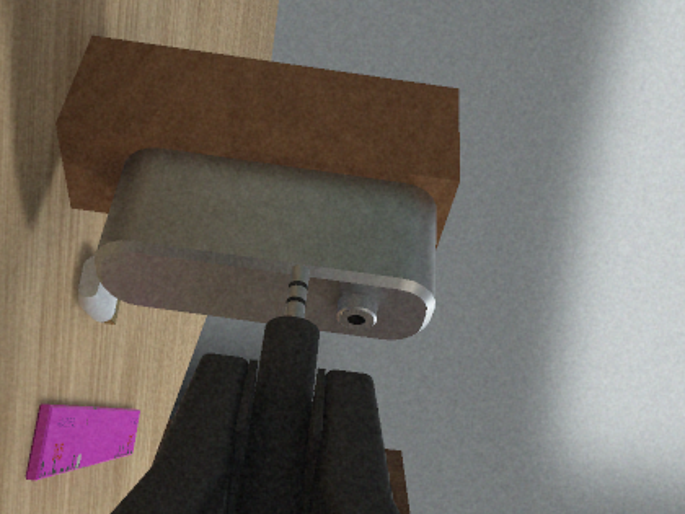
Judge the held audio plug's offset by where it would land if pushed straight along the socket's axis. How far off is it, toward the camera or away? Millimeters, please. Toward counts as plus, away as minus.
+21.9 mm
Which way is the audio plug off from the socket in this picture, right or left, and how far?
Left, 11.9 mm
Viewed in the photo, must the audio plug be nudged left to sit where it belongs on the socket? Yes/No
No
